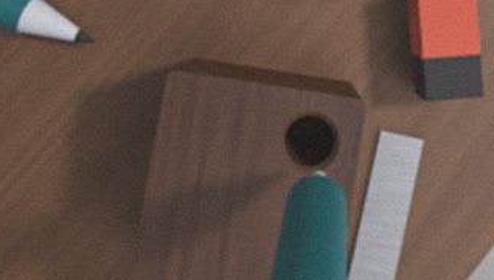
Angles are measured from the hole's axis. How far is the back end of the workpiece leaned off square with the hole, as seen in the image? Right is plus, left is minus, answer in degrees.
-4°

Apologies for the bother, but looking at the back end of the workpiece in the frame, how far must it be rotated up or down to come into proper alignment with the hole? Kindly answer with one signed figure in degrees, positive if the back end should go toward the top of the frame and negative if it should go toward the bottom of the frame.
+5°

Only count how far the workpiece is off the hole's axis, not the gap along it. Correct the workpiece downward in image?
No

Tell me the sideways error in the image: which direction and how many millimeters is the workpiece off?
Right, 2.9 mm

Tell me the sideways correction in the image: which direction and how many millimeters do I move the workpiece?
Left, 2.9 mm
